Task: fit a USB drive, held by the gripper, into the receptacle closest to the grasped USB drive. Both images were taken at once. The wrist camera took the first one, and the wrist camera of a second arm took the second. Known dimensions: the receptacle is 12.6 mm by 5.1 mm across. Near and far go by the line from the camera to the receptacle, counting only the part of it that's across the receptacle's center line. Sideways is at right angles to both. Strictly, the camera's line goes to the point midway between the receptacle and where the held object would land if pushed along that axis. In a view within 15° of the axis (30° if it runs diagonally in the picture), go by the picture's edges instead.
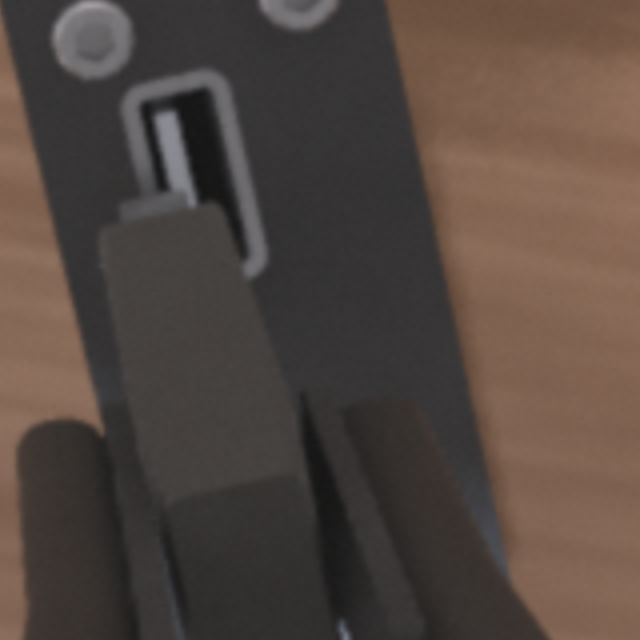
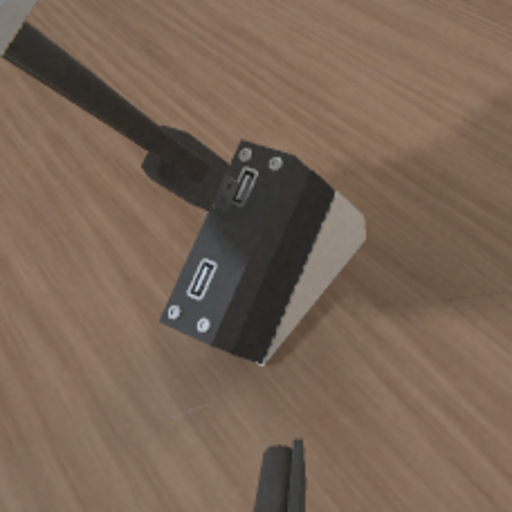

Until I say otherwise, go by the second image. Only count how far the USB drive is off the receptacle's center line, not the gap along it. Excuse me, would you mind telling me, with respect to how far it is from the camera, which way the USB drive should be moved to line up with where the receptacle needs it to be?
Nearer the camera
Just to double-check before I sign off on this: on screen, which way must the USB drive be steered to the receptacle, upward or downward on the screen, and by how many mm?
Upward, 6.2 mm
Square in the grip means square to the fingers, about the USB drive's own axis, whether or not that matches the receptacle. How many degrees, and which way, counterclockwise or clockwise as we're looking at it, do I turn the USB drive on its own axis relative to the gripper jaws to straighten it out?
10 degrees clockwise
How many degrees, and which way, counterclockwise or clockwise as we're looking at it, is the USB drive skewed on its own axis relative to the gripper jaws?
10 degrees counterclockwise
